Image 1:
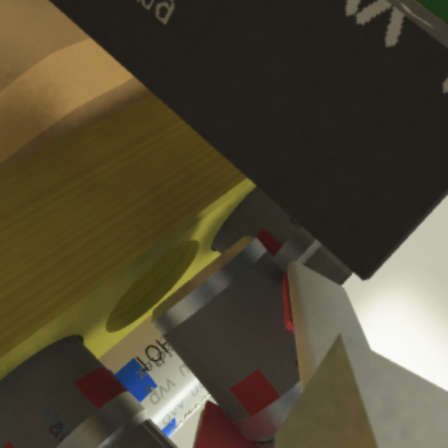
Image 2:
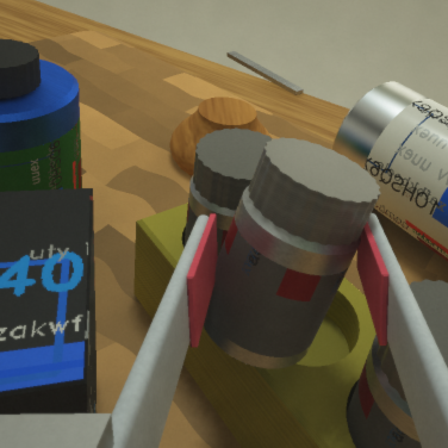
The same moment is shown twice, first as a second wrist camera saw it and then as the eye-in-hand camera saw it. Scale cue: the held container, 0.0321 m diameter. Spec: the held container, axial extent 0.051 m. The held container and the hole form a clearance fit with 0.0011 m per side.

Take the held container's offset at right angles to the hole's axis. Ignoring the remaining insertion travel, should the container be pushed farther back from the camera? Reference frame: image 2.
Yes.
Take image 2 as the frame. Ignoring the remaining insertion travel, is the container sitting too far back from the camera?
No.
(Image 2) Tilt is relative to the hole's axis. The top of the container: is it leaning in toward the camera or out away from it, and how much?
Out away from the camera, 11 degrees
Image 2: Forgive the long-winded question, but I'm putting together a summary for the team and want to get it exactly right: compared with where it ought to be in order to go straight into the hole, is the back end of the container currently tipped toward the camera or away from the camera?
Away
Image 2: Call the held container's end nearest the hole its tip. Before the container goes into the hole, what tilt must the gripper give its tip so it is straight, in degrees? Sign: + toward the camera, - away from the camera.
-11°
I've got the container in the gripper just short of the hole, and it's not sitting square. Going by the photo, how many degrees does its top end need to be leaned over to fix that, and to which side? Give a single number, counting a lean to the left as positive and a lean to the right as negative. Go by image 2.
9°
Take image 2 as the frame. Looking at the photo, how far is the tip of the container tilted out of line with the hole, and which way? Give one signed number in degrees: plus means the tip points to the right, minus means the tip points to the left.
-9°
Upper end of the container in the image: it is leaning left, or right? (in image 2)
right
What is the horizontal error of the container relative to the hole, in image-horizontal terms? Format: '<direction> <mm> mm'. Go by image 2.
left 14 mm
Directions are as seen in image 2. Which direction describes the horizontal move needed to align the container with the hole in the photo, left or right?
Right
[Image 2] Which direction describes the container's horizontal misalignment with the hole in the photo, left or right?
Left
